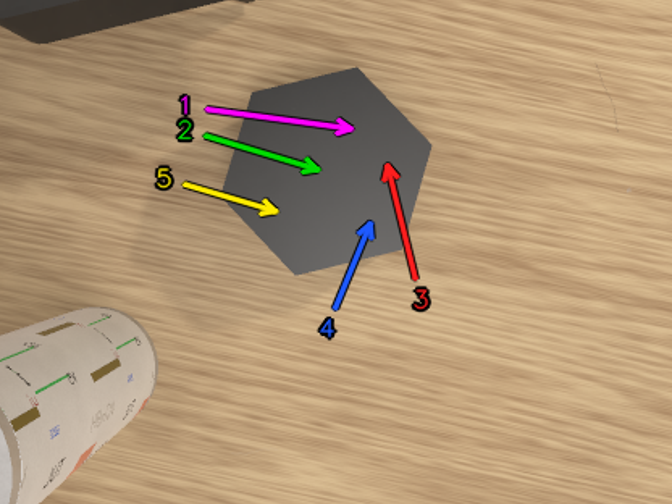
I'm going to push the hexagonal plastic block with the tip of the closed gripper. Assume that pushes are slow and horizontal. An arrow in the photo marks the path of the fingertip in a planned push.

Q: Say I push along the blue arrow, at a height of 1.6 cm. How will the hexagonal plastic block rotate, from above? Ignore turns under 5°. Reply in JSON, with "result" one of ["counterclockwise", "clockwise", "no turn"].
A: {"result": "counterclockwise"}
